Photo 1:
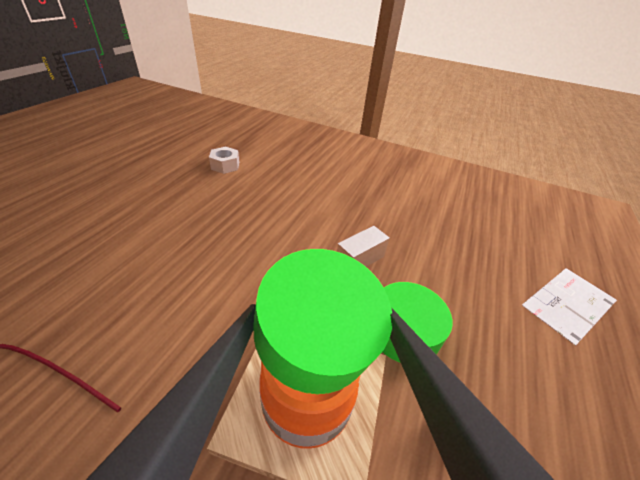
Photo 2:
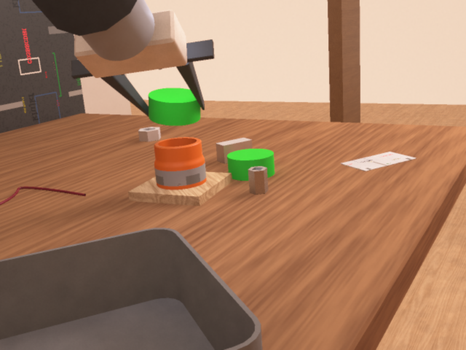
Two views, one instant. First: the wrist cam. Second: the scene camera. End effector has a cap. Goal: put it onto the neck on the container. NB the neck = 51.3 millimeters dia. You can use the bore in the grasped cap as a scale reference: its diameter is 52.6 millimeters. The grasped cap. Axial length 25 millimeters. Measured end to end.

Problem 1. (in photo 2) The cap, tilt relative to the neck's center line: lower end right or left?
left
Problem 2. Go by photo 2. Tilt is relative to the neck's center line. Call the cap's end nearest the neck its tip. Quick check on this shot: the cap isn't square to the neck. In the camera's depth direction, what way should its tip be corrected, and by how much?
Toward the camera, 9°
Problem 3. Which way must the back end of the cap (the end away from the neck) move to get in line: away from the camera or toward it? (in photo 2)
Away from the camera
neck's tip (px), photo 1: (311, 359)
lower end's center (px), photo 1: (314, 329)
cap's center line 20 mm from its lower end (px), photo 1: (324, 309)
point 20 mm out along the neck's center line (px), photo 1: (314, 338)
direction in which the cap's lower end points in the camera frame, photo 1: [-0.21, 0.63, 0.75]
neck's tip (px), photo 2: (177, 142)
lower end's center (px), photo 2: (174, 117)
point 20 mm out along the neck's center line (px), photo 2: (175, 124)
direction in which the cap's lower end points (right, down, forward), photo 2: [-0.05, 0.91, 0.42]
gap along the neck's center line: 27.4 mm
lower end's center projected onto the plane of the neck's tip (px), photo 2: (177, 142)
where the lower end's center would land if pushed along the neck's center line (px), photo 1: (311, 359)
